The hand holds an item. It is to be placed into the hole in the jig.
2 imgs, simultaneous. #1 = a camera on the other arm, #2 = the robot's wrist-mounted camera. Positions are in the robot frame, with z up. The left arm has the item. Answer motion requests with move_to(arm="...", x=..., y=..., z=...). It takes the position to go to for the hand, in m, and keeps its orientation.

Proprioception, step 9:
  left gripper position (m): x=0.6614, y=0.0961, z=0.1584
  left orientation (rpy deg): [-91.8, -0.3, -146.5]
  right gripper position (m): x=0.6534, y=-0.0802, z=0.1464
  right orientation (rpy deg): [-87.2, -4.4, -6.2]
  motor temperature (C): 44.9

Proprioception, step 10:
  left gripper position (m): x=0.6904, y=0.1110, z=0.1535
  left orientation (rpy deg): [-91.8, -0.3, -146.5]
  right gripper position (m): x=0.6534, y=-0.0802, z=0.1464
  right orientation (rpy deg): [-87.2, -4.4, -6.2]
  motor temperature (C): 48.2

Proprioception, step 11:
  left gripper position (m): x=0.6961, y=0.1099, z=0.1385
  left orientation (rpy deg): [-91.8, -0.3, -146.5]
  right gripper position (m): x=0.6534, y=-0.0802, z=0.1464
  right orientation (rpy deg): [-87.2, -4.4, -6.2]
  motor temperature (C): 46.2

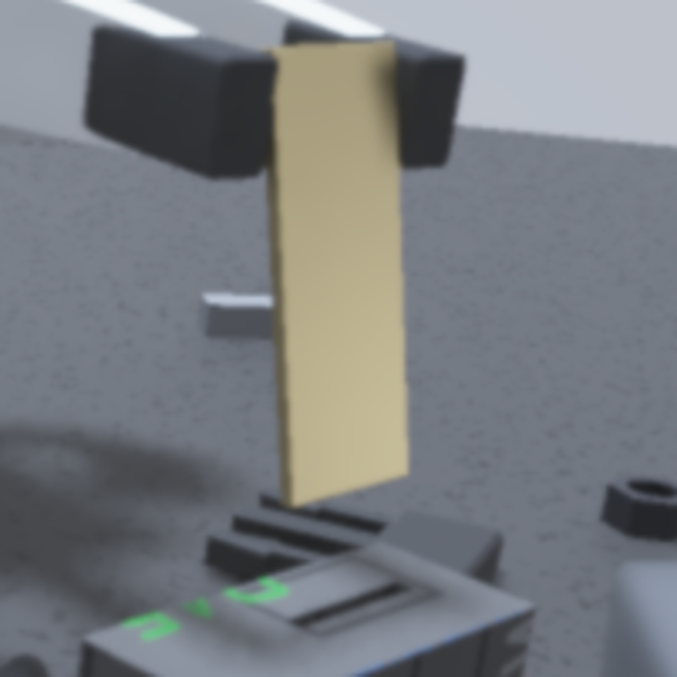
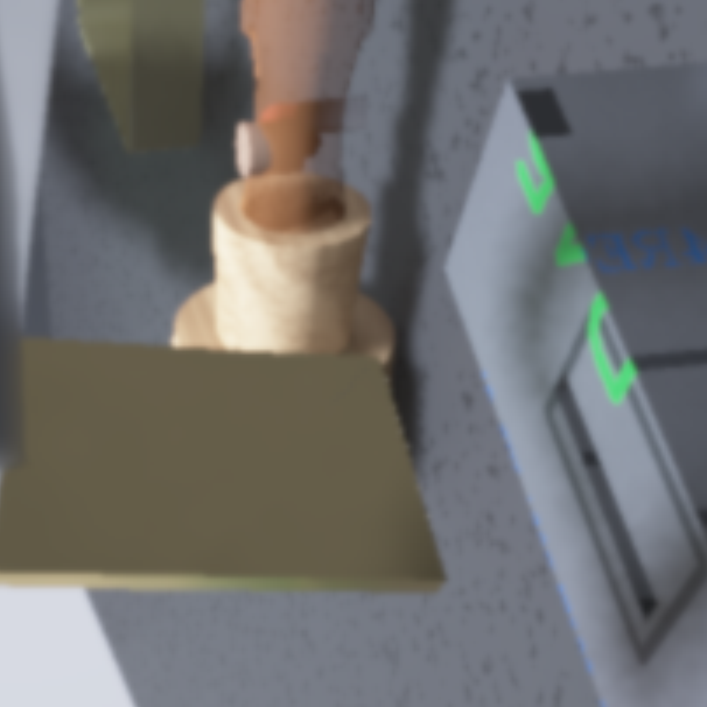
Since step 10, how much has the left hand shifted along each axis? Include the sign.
x=0.0057, y=-0.0011, z=-0.0150
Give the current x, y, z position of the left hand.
x=0.6961, y=0.1099, z=0.1385
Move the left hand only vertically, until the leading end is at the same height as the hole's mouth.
move_to(arm="left", x=0.6961, y=0.1099, z=0.1216)
